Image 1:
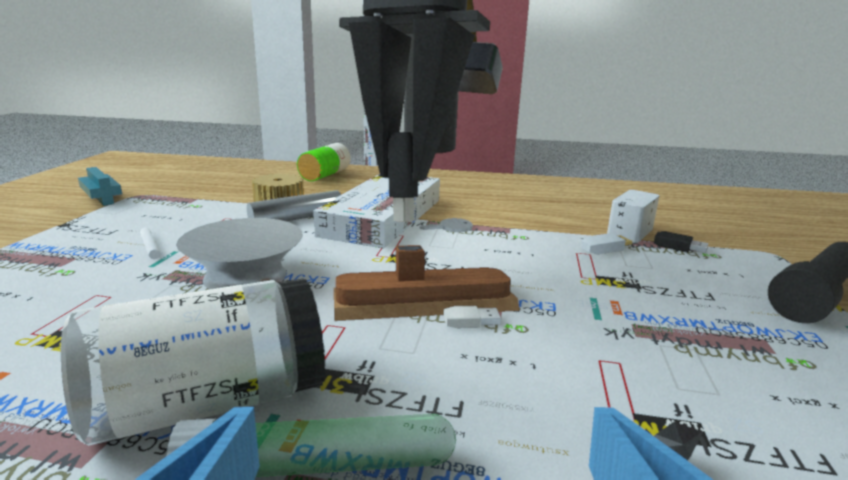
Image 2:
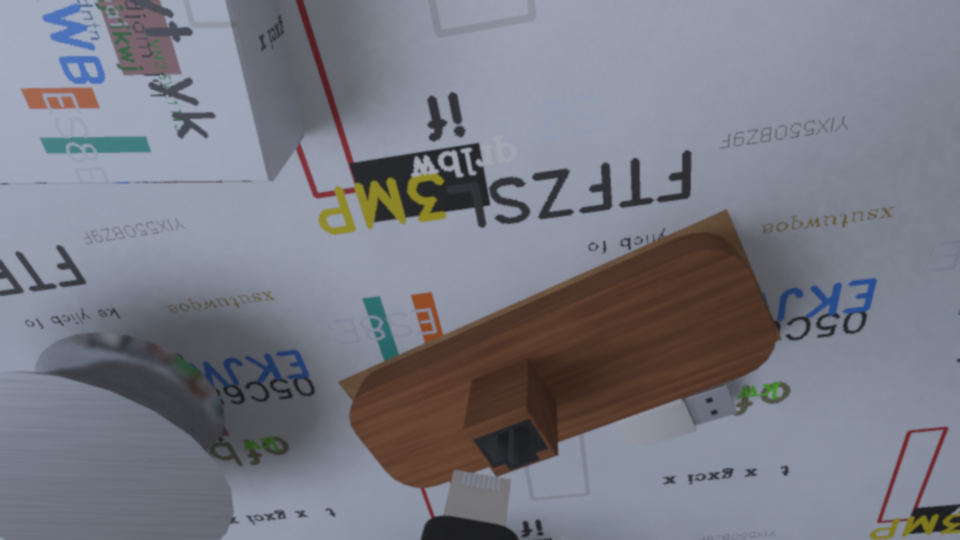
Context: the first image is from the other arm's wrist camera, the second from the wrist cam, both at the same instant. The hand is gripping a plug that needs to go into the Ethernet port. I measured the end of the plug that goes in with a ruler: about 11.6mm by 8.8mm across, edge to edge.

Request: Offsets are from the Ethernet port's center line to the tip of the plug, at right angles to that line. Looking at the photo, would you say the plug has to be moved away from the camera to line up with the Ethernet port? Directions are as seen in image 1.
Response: No

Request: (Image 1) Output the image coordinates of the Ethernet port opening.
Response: (409,247)

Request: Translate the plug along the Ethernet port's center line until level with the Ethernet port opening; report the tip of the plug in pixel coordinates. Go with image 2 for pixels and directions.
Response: (487,431)

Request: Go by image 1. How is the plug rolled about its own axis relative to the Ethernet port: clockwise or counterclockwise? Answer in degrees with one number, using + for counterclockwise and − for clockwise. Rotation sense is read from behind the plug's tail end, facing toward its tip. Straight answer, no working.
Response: -35

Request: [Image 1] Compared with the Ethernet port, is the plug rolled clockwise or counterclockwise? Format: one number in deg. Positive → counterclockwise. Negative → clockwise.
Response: -35

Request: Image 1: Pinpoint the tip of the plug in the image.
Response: (403,221)

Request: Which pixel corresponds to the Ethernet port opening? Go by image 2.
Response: (510,444)

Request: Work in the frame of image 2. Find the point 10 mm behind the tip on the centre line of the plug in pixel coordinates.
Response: (474,524)

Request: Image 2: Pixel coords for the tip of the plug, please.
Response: (481,486)

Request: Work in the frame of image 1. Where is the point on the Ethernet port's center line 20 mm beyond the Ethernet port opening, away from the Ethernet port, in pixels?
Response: (409,216)

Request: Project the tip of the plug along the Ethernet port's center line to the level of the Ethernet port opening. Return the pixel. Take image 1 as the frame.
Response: (403,246)

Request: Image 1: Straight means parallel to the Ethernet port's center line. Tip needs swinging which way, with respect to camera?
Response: Away from the camera.

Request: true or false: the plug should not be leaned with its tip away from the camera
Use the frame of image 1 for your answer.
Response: false

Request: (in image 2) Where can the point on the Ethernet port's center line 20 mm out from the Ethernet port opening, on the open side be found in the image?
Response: (505,514)

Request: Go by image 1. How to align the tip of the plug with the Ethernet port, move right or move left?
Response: Right

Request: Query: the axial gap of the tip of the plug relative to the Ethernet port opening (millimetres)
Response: 16.3 mm

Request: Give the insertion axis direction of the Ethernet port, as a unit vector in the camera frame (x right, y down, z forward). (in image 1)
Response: [-0.01, 0.98, 0.22]

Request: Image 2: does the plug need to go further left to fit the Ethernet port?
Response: no
